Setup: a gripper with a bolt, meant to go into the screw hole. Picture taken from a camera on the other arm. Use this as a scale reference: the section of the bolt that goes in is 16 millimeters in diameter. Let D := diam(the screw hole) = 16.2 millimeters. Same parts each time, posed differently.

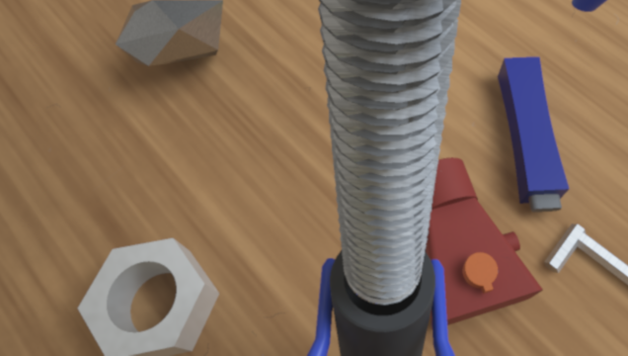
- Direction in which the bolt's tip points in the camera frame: [-0.02, 0.67, 0.75]
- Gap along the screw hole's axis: 4 mm

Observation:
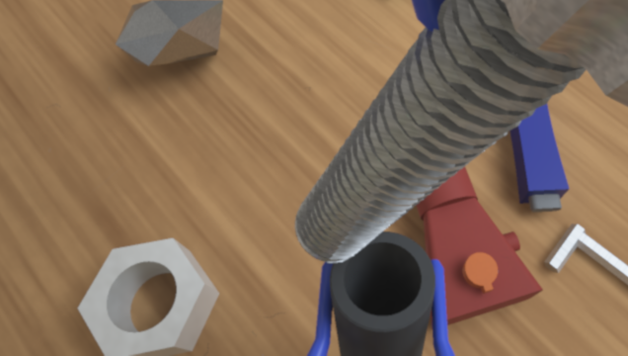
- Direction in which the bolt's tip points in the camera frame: [-0.36, 0.45, 0.82]
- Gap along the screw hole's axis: 4 mm

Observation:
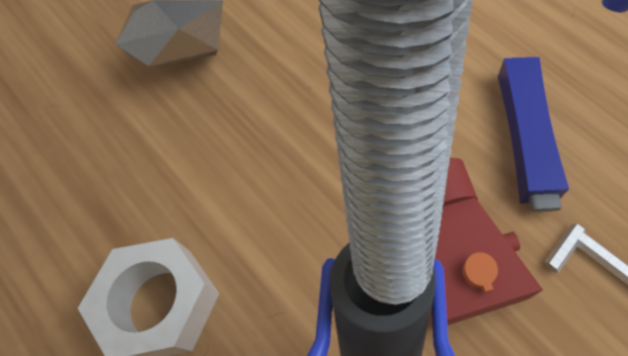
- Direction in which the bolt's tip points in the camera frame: [0.01, 0.64, 0.77]
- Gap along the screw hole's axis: 7 mm

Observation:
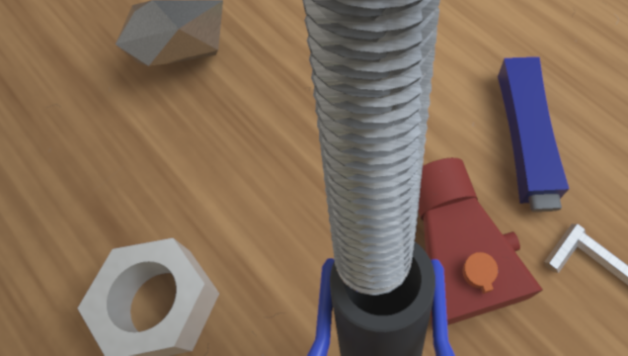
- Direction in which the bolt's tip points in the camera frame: [-0.02, 0.67, 0.75]
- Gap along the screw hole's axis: 4 mm

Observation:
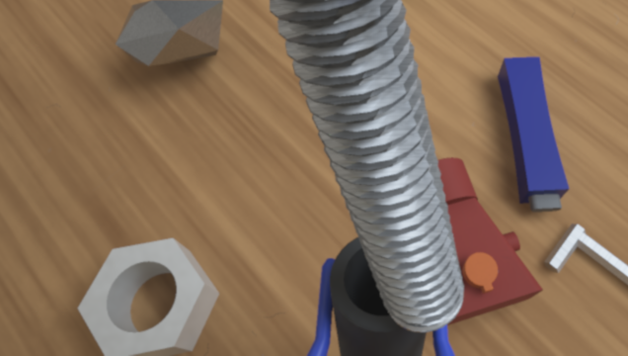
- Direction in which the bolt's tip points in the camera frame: [0.21, 0.75, 0.63]
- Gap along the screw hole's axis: 3 mm

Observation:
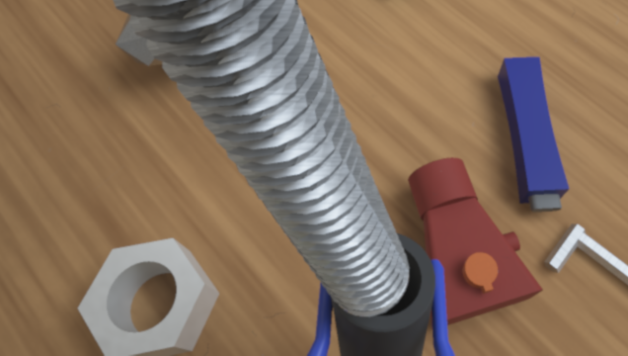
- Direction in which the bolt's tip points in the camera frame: [0.22, 0.64, 0.74]
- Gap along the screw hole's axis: 8 mm

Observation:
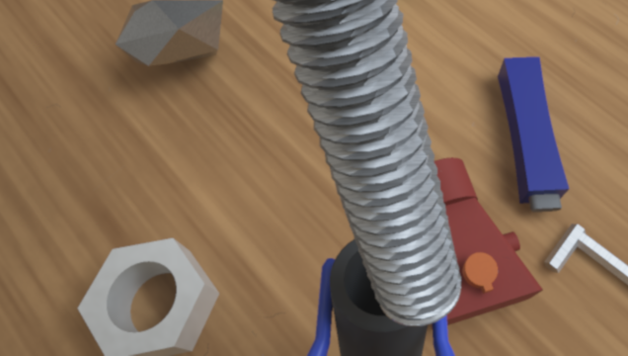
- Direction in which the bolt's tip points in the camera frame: [0.22, 0.80, 0.55]
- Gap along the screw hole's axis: 11 mm
